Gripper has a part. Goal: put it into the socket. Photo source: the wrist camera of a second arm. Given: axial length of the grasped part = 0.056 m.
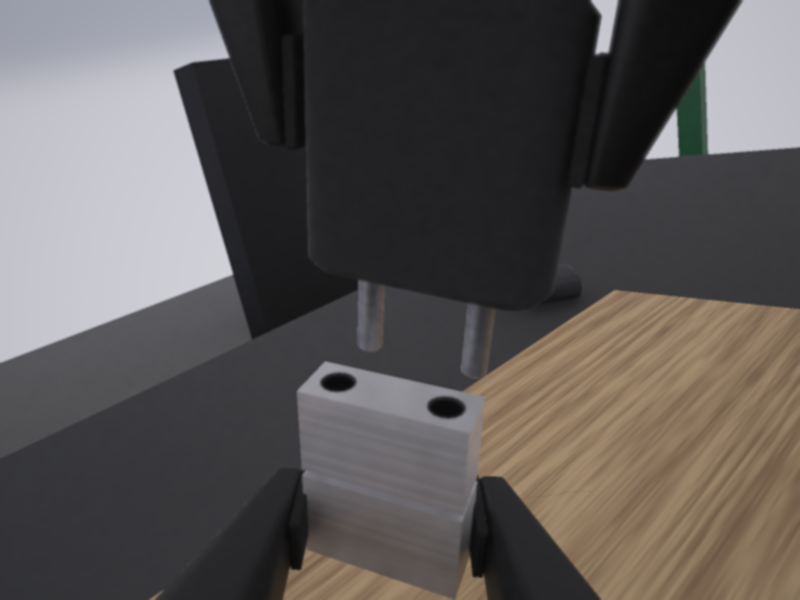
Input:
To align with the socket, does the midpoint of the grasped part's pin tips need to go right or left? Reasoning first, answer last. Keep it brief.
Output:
Tip at (420, 359), socket at (390, 394)
Gap along the axis ≈ 2.9 mm
Pushed straight in, it lands at (419, 374)
Its miss has a component of 28.2 px right
Scale that way ≈ 5.93 px/mm
Offset = 28.2 / 5.93 = 4.8 mm
So: left
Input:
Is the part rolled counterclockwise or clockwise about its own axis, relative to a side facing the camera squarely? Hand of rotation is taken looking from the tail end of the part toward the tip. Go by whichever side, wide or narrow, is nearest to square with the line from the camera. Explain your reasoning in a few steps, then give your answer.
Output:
Across its tip, its midline runs from (359, 344) to (485, 376)
Square to the camera, that would run from (353, 354) to (488, 364)
So it's rolled about 18° clockwise
So: clockwise
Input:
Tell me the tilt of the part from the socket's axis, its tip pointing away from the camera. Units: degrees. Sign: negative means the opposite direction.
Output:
0
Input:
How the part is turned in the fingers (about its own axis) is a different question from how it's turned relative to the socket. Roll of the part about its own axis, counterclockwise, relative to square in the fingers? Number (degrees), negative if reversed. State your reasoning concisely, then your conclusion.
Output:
Across its tip, its midline runs from (359, 344) to (485, 376)
Square in the fingers, that would run from (359, 344) to (485, 376)
So it's rolled about 0°
So: 0
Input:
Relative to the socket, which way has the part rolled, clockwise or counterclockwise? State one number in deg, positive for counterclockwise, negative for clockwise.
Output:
-2
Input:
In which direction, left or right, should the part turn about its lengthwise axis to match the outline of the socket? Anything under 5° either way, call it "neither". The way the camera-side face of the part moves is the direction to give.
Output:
neither
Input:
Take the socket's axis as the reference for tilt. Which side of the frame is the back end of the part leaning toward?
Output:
Right
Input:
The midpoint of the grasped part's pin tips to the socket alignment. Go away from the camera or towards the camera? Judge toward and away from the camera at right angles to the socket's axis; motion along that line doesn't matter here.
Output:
towards
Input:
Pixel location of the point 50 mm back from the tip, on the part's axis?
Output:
(443, 42)
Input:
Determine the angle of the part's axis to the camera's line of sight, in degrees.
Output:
59°
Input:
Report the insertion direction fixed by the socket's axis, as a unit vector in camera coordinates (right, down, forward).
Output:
[-0.02, 0.90, 0.43]
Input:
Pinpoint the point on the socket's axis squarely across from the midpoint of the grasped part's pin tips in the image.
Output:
(391, 379)
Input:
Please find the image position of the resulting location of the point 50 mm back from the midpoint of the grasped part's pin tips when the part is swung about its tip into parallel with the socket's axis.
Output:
(432, 42)
